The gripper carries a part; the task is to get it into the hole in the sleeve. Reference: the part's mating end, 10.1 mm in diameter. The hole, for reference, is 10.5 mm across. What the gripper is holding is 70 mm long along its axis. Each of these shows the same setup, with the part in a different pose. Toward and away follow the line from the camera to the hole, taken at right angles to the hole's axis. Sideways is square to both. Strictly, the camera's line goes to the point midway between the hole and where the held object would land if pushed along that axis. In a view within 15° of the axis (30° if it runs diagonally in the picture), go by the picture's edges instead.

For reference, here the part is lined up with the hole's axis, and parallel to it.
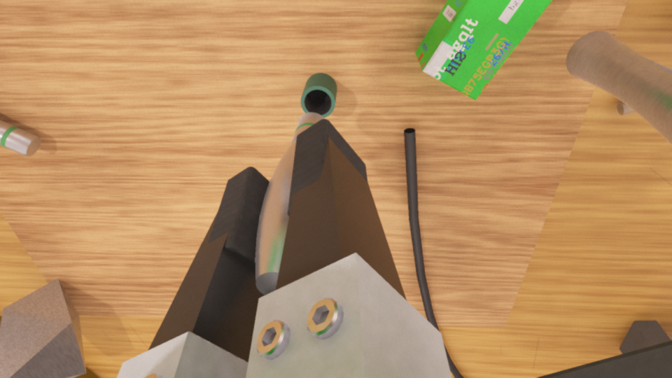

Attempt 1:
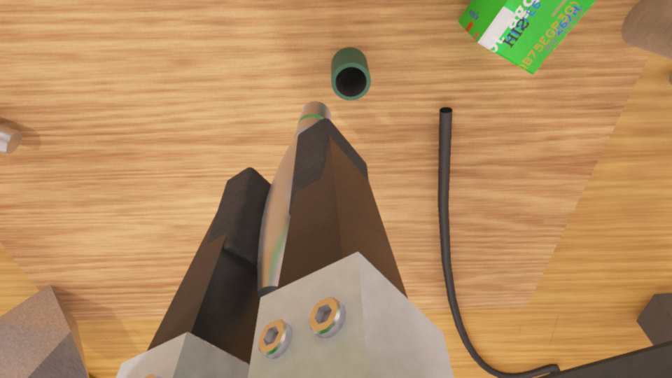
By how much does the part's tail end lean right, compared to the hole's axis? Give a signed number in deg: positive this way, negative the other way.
-5
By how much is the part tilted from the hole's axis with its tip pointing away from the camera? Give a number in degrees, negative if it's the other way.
-3
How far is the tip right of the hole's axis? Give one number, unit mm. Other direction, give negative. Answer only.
-12
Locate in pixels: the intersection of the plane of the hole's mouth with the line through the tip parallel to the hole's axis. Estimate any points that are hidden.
[316, 104]

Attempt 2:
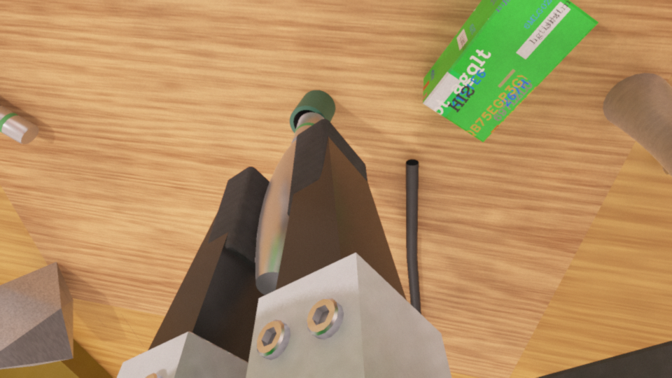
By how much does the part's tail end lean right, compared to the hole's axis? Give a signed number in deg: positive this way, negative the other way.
7
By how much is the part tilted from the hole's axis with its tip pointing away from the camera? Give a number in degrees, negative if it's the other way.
4
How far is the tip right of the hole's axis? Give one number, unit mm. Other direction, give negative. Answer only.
2
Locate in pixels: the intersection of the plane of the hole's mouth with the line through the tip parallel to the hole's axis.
[314, 122]

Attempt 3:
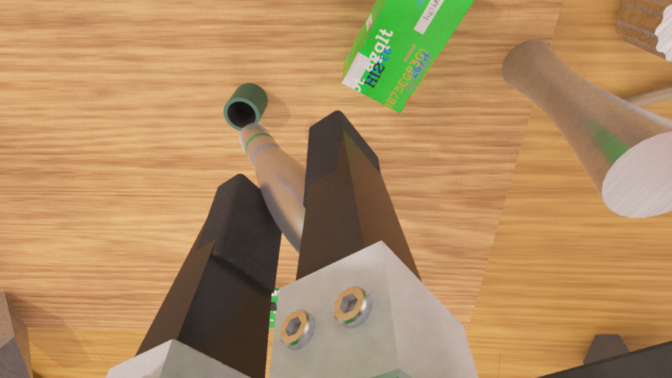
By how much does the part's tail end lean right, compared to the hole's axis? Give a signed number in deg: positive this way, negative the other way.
24
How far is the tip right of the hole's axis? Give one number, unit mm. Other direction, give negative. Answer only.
7
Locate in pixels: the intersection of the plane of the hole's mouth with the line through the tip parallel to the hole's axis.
[261, 119]
